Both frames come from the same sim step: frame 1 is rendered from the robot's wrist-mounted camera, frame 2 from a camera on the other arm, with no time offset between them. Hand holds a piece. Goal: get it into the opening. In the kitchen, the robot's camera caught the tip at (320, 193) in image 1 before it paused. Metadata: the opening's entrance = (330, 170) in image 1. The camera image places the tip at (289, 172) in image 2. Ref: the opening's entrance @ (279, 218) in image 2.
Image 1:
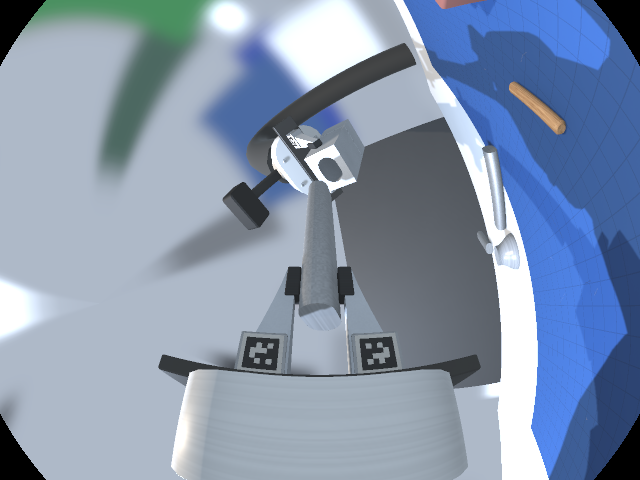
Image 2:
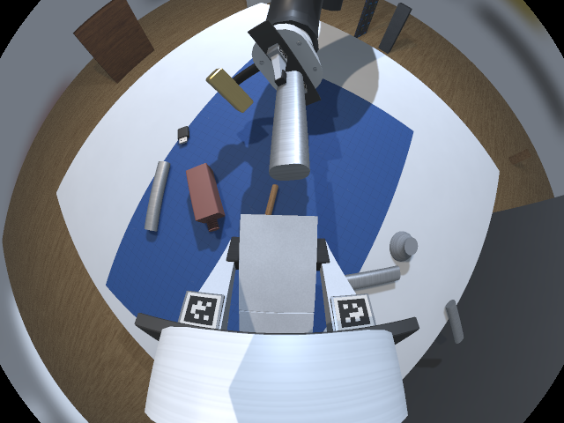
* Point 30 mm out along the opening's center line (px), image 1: (321, 190)
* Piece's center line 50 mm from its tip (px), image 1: (320, 232)
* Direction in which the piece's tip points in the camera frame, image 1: [0.00, -0.63, 0.77]
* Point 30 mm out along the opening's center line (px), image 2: (280, 166)
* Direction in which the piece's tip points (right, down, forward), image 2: [-0.03, 0.91, -0.41]
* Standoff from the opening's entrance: 24 mm
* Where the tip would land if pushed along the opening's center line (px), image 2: (288, 217)
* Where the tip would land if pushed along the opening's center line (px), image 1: (327, 177)

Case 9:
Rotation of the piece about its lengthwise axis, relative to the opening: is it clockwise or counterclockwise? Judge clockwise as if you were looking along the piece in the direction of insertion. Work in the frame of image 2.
Clockwise

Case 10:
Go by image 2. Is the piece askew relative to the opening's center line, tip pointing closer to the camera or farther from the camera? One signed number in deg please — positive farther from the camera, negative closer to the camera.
-17

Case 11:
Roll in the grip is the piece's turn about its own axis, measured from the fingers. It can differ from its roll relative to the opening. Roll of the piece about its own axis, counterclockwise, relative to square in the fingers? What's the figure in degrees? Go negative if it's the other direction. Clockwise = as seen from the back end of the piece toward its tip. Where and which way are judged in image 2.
19

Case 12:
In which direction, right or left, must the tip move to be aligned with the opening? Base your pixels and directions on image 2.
Left

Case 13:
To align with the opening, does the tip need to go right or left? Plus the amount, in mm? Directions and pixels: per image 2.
Left, 5 mm

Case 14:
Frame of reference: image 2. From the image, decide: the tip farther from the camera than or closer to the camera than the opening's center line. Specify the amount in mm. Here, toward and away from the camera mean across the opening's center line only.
Closer, 6 mm

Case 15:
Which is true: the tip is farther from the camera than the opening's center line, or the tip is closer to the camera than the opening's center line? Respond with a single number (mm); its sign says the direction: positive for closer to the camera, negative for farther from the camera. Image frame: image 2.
6

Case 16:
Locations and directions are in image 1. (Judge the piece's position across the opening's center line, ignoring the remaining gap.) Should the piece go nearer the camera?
Yes
